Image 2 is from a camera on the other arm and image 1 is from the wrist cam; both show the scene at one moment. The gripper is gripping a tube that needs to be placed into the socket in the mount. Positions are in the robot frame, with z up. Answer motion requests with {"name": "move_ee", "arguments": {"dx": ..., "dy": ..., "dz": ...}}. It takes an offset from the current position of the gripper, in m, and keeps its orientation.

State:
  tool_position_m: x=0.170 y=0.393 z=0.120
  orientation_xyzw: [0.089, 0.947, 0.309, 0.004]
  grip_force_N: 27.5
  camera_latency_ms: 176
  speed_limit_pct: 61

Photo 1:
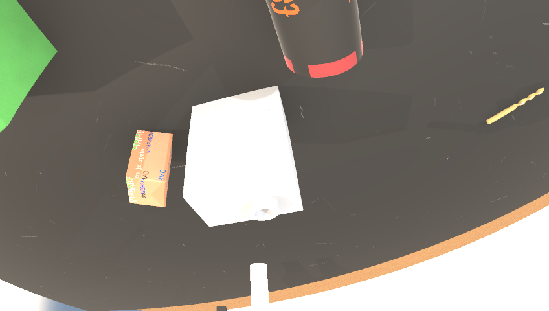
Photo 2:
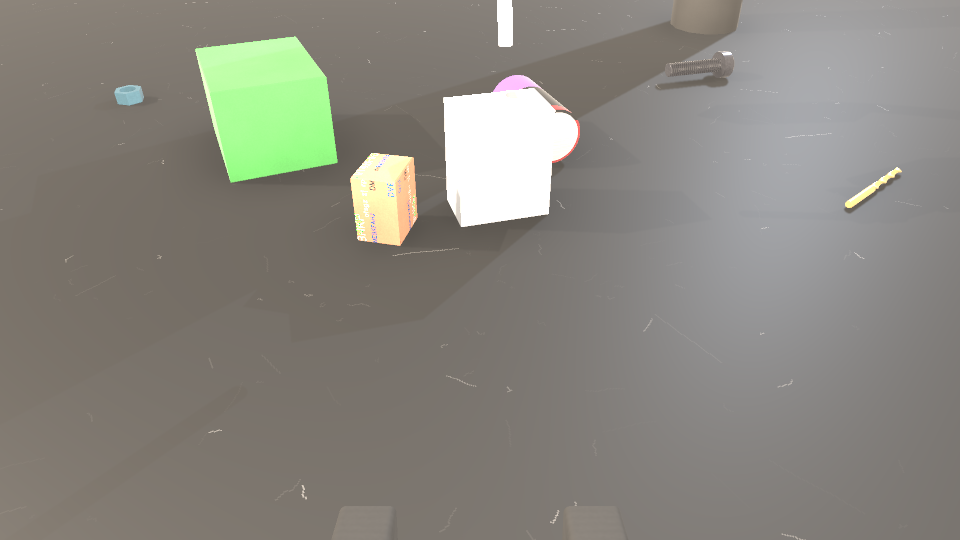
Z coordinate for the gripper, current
0.120
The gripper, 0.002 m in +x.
{"name": "move_ee", "arguments": {"dx": 0.002, "dy": 0.000, "dz": 0.000}}
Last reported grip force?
27.5 N
